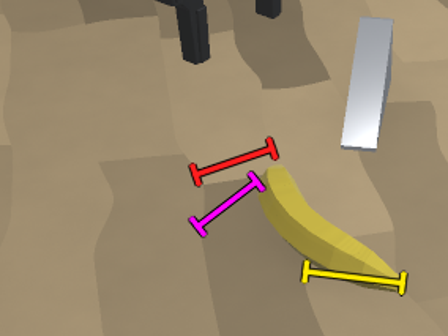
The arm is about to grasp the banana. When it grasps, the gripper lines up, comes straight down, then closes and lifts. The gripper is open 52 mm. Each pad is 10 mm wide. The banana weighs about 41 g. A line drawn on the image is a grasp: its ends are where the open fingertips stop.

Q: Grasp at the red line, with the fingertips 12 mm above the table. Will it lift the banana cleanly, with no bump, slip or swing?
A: No.
